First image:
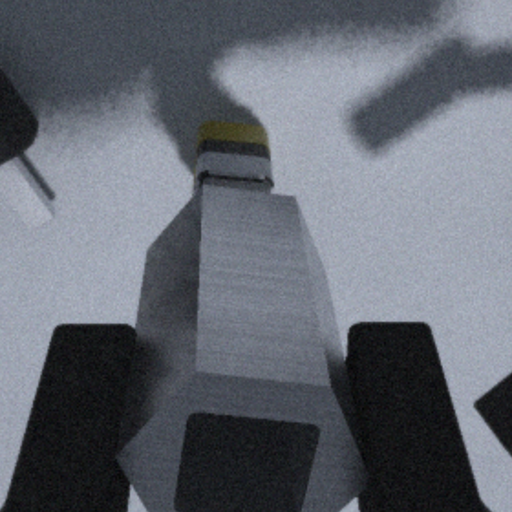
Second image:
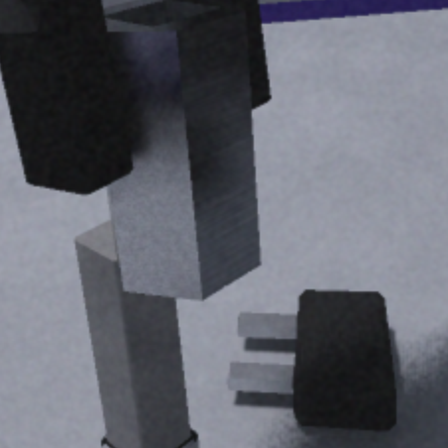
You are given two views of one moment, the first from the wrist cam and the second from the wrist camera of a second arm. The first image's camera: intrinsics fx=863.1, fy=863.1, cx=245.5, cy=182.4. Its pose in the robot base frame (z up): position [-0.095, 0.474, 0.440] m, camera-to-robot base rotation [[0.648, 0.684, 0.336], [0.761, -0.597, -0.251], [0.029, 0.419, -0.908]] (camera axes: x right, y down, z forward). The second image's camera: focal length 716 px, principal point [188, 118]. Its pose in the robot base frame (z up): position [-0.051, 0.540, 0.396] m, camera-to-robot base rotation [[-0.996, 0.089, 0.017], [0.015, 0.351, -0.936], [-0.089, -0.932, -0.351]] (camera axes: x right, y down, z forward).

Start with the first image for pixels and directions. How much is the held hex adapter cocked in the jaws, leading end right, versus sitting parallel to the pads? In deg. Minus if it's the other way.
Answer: -1

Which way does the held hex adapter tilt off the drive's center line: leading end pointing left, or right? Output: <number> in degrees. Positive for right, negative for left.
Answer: 0

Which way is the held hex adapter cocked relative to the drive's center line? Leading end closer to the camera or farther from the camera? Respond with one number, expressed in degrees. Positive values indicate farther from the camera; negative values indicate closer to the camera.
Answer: 0

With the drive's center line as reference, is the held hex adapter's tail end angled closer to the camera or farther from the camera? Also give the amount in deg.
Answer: 0 degrees

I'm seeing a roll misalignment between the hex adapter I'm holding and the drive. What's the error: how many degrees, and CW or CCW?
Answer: 2° CW

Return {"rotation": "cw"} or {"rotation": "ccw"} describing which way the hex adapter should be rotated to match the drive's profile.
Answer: {"rotation": "ccw"}

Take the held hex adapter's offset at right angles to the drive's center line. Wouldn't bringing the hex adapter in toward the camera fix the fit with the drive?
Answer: No

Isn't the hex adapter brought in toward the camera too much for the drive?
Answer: Yes
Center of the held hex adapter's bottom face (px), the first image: [237, 259]
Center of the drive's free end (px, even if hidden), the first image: [236, 347]
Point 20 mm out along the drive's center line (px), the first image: [239, 438]
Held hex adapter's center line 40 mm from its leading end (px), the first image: [244, 456]
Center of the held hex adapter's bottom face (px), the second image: [185, 258]
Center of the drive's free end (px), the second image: [120, 235]
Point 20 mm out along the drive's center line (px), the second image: [106, 133]
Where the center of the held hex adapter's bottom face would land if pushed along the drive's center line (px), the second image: [185, 259]
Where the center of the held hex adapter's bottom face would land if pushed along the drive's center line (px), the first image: [237, 258]

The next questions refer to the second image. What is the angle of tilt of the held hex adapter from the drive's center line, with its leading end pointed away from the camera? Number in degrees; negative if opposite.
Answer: 0
